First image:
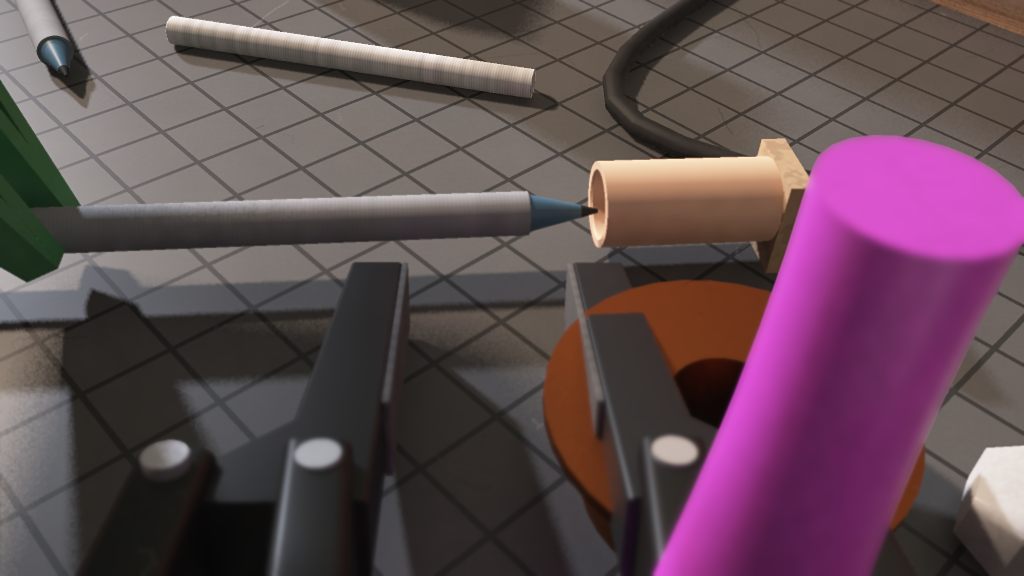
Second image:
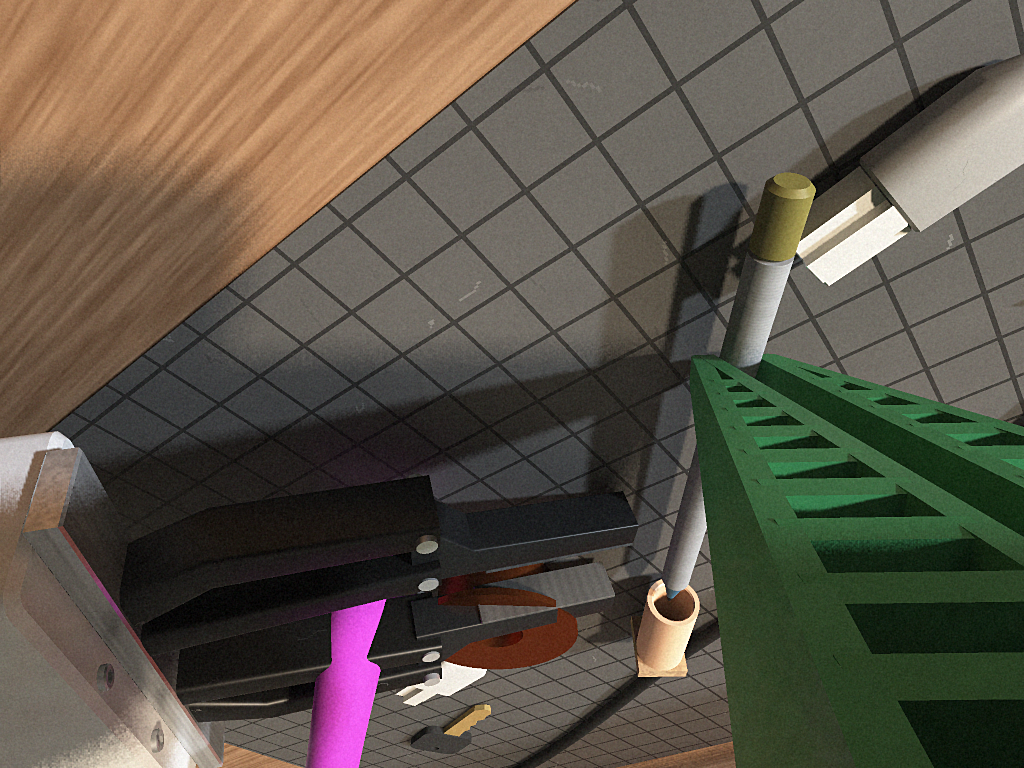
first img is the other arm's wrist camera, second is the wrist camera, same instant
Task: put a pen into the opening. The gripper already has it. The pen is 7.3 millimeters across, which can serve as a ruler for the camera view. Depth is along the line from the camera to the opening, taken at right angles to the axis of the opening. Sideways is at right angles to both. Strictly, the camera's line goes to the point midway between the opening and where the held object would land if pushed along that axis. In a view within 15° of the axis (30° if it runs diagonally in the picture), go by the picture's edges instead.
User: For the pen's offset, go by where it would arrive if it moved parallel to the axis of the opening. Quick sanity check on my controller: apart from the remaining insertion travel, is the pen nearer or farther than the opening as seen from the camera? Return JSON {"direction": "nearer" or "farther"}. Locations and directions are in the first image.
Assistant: {"direction": "nearer"}

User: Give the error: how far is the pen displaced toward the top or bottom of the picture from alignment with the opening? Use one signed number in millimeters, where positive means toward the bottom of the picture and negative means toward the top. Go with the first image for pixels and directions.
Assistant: +1.0 mm

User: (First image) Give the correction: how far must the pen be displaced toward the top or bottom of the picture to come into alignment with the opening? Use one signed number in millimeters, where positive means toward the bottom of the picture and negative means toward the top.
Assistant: -1.0 mm
